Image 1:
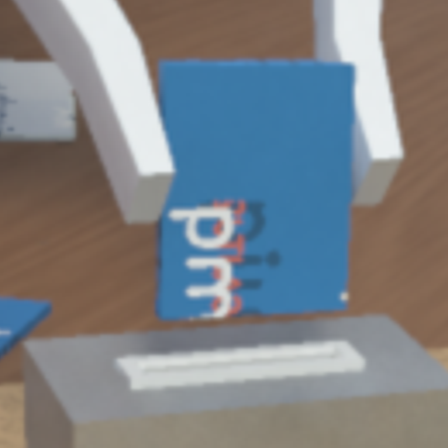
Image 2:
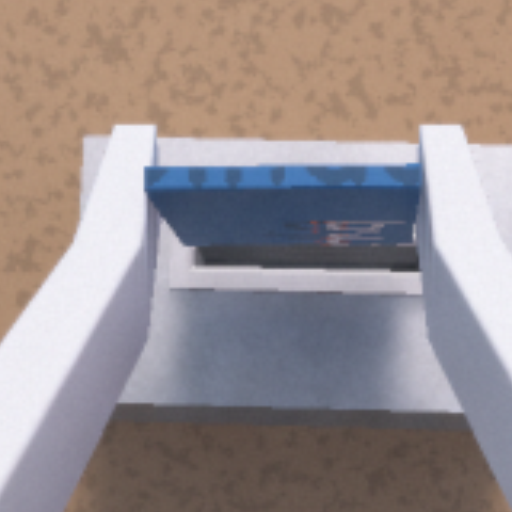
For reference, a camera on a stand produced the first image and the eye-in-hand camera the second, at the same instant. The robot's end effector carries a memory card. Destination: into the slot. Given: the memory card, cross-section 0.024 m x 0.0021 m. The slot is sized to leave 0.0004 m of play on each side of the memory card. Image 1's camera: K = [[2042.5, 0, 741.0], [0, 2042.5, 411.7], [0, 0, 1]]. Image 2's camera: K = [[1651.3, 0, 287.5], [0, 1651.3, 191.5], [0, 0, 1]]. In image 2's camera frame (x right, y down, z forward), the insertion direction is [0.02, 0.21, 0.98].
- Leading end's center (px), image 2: (297, 235)
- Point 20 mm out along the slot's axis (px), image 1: (244, 208)

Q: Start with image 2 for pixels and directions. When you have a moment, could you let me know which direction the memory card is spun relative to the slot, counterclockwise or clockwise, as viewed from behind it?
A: Counterclockwise

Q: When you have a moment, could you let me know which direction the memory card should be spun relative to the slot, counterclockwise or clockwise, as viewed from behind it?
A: Clockwise
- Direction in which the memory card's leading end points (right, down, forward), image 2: [0.05, 0.18, 0.98]
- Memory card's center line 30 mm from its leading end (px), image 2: (282, 181)
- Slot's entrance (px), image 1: (242, 359)
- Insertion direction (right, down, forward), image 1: [-0.10, 0.93, 0.35]

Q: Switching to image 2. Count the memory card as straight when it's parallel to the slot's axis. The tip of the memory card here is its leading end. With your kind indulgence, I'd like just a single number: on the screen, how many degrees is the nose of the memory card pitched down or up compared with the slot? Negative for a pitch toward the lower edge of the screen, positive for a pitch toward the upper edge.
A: +2°

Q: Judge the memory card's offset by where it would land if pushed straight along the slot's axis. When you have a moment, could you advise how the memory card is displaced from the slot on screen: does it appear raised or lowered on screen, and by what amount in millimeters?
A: Raised, 0.9 mm

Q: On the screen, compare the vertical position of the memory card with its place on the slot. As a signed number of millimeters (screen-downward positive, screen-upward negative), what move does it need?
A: +0.9 mm
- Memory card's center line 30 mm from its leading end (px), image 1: (259, 78)

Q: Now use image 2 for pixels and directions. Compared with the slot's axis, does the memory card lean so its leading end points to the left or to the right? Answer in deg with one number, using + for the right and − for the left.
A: 1
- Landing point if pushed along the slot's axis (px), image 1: (252, 361)
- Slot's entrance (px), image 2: (307, 254)

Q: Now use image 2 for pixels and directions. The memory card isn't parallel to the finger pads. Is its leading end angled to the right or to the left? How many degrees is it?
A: Right, 3 degrees
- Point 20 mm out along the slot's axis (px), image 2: (305, 218)
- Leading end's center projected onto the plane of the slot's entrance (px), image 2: (298, 246)
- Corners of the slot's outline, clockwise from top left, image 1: (141, 363), (332, 348), (339, 355), (147, 371)
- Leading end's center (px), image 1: (252, 313)

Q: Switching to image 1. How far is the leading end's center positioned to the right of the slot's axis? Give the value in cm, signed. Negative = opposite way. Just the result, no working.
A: 0.12
